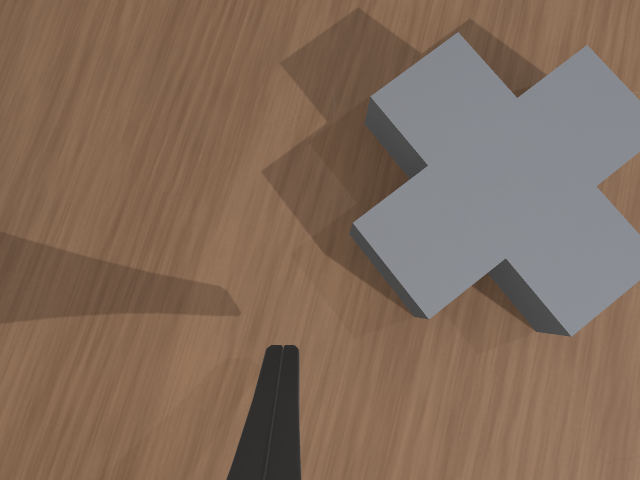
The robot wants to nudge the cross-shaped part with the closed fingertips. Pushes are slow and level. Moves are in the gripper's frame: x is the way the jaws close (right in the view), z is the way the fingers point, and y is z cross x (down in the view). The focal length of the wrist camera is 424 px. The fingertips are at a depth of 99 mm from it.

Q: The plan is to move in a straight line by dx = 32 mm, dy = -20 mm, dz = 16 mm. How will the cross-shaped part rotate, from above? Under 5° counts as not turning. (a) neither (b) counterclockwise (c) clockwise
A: a

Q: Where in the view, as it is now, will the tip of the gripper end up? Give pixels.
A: (419, 244)

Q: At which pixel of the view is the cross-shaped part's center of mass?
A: (498, 185)
